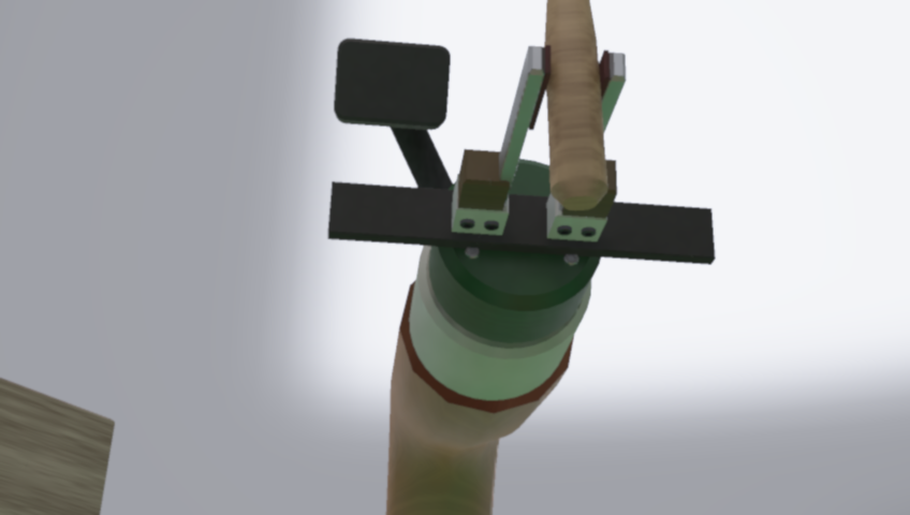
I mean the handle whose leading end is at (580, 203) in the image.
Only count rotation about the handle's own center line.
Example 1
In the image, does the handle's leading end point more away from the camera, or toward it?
Toward
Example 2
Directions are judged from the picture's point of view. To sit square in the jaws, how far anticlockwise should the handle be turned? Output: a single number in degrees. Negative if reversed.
-13
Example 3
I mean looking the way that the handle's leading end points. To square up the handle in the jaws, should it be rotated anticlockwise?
Yes
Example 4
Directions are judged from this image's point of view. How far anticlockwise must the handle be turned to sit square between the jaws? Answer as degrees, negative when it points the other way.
-13
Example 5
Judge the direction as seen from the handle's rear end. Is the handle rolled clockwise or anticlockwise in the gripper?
Clockwise
